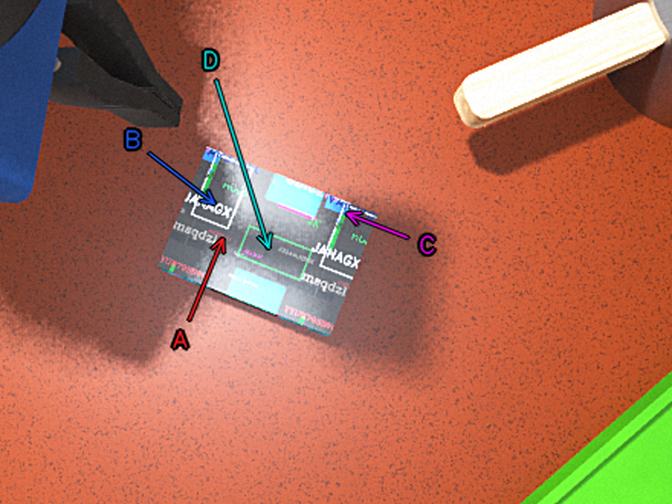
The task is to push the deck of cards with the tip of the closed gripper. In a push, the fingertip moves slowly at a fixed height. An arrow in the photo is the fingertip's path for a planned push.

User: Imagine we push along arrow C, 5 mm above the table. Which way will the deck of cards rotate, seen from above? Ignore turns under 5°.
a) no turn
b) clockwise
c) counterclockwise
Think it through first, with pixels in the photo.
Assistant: The push goes from [407, 237] to [347, 214].
In the photo, it goes mostly left.
The center of mass is at [267, 243].
The push's line passes above the center of mass.
Pushing left, above the center of mass, turns it counterclockwise.
Answer: c
